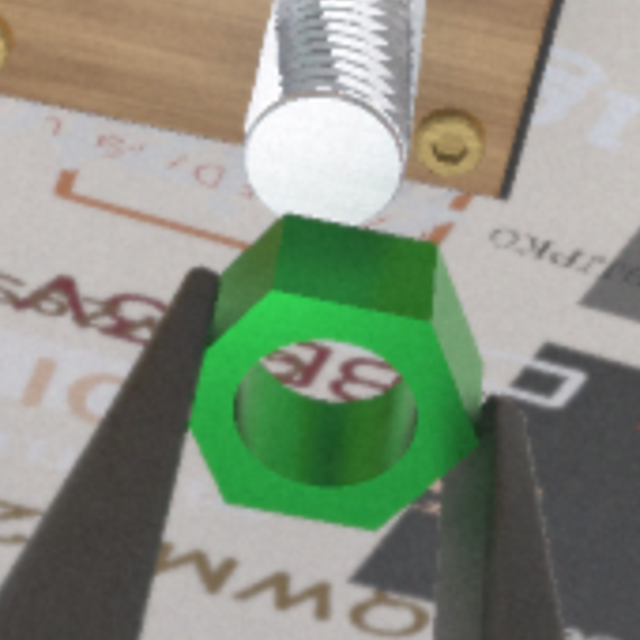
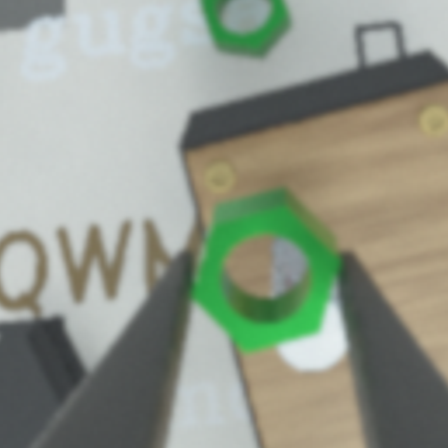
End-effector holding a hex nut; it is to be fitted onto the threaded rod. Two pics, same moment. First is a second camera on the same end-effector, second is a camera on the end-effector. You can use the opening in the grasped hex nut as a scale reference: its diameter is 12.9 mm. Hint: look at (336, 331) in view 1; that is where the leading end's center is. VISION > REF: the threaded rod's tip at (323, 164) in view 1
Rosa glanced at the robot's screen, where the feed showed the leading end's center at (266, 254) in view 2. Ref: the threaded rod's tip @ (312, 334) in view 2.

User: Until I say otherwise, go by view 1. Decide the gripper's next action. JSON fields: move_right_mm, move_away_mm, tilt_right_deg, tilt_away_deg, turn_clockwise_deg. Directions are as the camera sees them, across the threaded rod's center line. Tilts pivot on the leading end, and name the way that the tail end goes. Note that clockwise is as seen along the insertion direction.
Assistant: {"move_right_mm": -2.8, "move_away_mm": -14.0, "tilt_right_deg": 0, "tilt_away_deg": 0, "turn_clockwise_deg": 0}
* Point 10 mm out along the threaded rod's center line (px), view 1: (310, 242)
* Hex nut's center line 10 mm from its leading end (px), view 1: (325, 413)
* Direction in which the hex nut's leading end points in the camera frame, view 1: [0.00, -0.54, 0.84]
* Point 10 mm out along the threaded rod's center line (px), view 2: (315, 364)
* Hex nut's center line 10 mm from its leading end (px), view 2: (265, 279)
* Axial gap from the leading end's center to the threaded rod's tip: 0.2 mm
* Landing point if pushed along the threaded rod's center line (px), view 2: (266, 254)
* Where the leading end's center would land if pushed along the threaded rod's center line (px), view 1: (337, 329)
